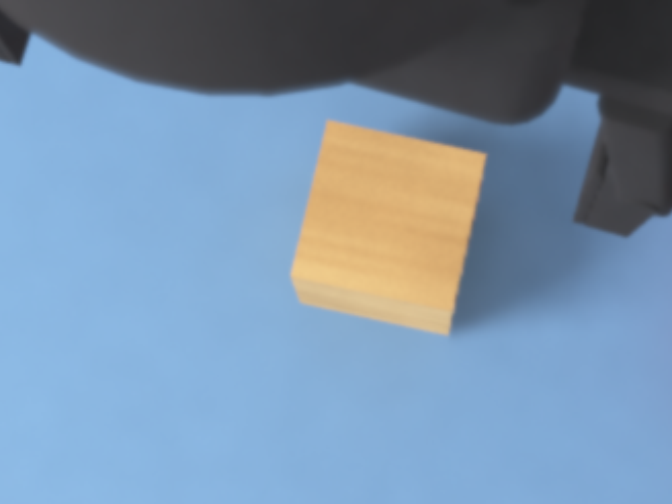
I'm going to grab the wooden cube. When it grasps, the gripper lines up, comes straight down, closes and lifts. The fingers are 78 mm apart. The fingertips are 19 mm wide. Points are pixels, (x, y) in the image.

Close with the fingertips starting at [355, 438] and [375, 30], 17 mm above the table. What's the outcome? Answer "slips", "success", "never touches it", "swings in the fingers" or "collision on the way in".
success
